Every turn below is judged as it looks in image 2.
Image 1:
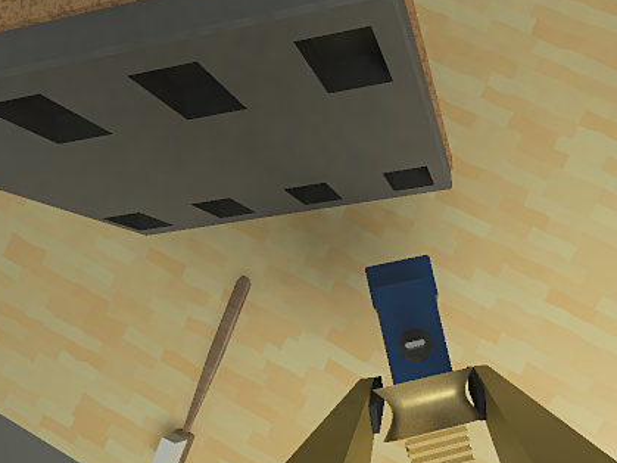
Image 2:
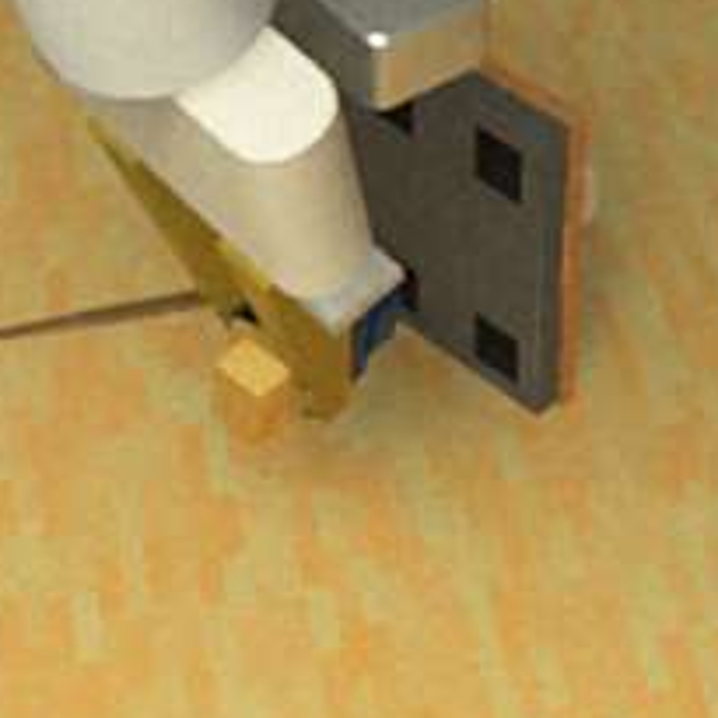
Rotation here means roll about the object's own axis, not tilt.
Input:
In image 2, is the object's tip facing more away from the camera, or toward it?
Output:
away
